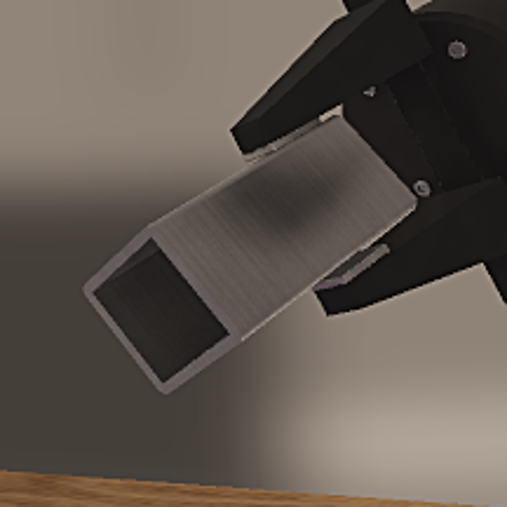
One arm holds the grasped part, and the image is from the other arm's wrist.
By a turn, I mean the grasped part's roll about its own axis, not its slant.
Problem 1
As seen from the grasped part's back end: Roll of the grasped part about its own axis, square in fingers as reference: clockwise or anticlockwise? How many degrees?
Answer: Clockwise, 16°

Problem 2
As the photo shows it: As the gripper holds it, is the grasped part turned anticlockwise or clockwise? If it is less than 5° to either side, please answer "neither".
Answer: Anticlockwise

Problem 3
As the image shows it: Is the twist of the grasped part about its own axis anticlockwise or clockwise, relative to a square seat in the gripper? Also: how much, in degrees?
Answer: Anticlockwise, 16°

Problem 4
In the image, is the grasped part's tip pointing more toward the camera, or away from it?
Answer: Toward
